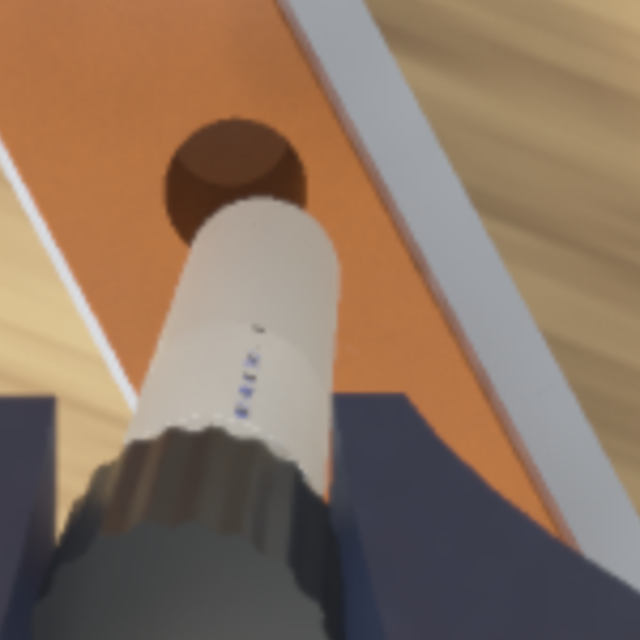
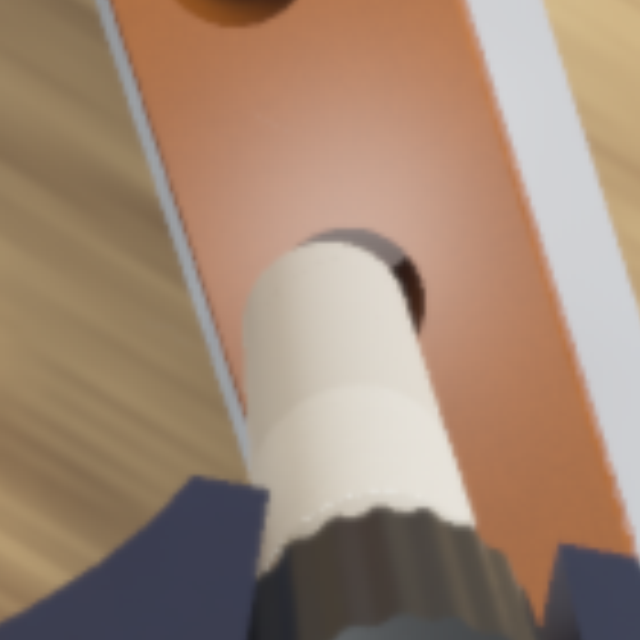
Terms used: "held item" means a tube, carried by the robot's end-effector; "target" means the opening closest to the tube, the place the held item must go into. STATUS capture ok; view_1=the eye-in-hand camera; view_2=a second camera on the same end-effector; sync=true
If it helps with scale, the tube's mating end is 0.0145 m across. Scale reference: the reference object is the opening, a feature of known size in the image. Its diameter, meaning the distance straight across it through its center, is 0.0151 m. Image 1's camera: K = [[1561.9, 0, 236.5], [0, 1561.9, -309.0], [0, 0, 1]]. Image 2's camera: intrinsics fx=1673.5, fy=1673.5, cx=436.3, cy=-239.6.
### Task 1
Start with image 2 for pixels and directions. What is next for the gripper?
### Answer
Tilt the tube's tail end 7° left, pivoting on its leading end. Shift the tube 2 mm right and 4 mm away from the camera. Then slide it straight in.
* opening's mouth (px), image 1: (235, 190)
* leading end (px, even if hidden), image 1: (263, 271)
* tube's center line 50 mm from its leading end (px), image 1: (205, 556)
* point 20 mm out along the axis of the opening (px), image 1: (240, 255)
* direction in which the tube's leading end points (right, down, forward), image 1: [0.09, 0.01, 1.00]
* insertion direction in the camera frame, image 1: [-0.02, 0.02, 1.00]
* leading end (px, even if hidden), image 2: (323, 318)
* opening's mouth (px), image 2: (348, 303)
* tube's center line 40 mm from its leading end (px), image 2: (365, 552)
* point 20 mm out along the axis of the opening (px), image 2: (339, 390)
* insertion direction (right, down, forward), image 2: [-0.02, -0.05, 1.00]
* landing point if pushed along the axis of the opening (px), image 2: (331, 264)
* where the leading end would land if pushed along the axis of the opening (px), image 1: (258, 224)
